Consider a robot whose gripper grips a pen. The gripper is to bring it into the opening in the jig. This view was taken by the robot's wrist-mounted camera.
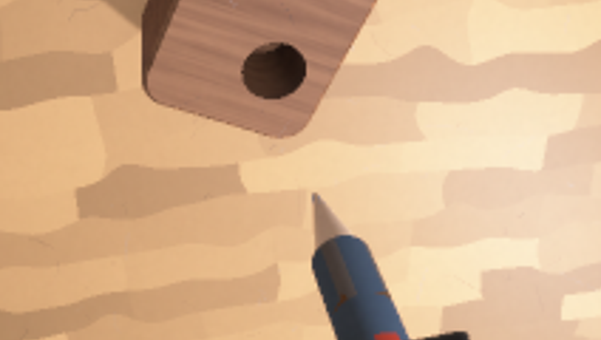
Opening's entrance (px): [274, 71]
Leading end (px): [315, 195]
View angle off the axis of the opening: 28°
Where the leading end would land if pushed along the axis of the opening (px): [283, 90]
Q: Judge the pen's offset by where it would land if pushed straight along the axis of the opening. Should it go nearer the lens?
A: Yes
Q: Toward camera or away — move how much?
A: 4.7 mm toward the camera.
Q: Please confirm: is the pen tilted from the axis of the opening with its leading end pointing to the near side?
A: No
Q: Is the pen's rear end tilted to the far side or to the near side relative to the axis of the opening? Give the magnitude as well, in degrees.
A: Near side, 2°
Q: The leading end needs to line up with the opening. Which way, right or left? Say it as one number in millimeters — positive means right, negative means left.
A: -0.7
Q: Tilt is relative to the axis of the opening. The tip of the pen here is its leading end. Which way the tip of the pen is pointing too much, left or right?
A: It points too much to the left.
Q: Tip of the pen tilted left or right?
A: Left
